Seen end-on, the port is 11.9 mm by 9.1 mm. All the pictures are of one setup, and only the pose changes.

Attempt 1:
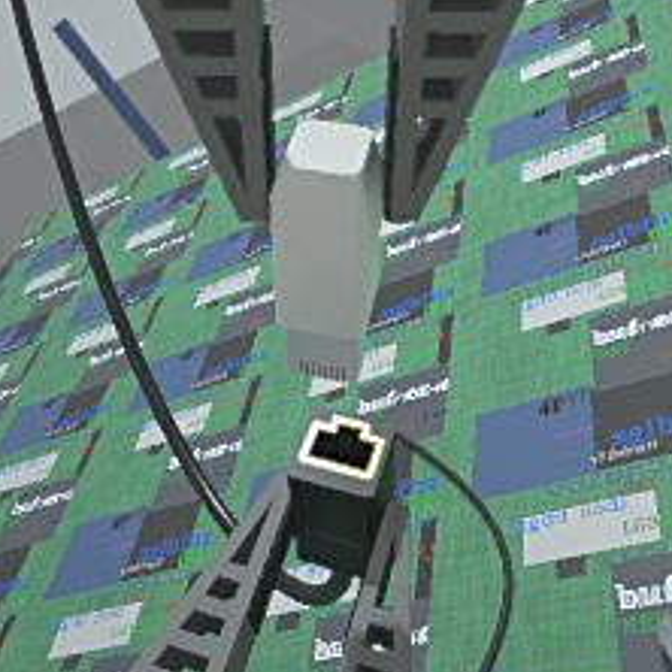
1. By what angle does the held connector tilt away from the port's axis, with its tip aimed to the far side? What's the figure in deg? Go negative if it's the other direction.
1
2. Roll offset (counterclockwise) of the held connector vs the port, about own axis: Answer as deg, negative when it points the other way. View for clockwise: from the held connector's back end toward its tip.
6
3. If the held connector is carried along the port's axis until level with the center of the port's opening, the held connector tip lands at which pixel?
(332, 448)

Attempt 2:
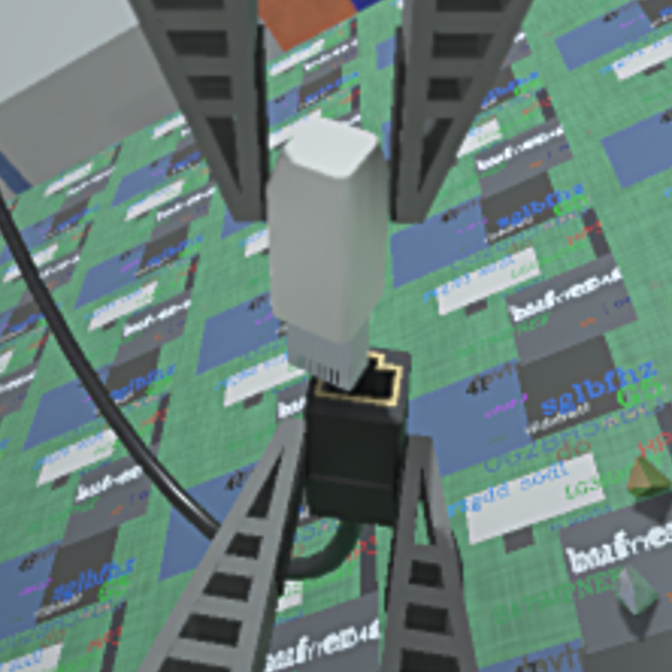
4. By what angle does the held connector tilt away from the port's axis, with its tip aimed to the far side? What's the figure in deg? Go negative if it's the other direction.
3
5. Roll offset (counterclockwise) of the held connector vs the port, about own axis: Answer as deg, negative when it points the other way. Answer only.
-19
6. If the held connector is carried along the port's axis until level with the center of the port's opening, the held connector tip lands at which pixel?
(328, 373)
